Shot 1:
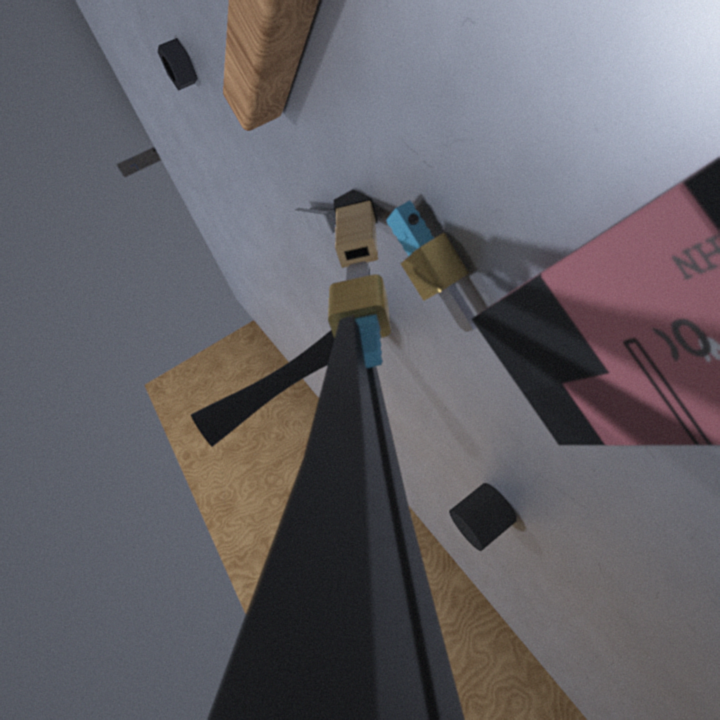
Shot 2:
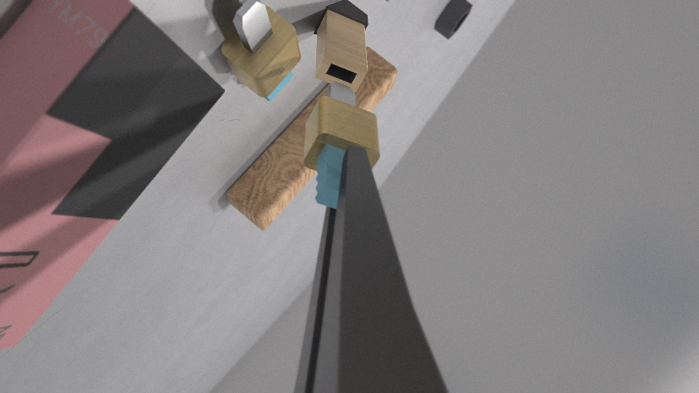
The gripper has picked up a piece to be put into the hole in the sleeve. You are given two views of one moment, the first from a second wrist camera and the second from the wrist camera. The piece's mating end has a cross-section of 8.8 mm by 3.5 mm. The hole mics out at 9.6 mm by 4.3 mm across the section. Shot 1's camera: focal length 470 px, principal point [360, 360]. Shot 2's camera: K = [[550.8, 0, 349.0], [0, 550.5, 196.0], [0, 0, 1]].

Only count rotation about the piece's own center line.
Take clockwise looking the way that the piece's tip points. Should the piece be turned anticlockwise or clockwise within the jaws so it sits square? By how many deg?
anticlockwise, 8°

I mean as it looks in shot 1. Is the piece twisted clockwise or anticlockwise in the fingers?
clockwise
